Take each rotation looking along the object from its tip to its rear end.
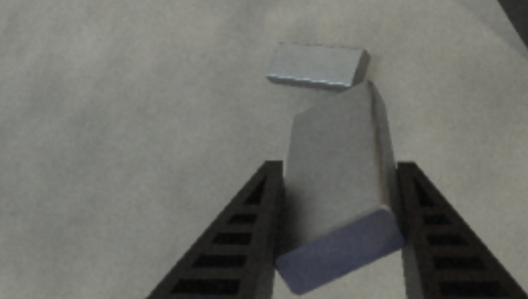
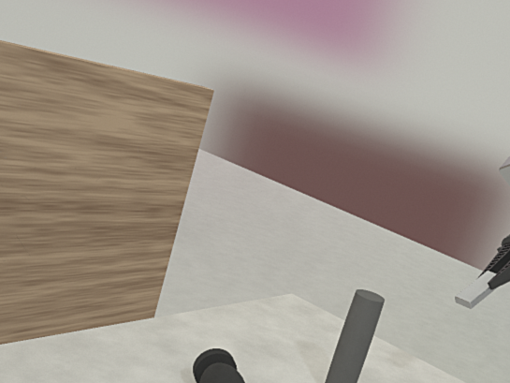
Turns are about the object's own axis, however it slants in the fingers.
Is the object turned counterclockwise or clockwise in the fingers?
clockwise
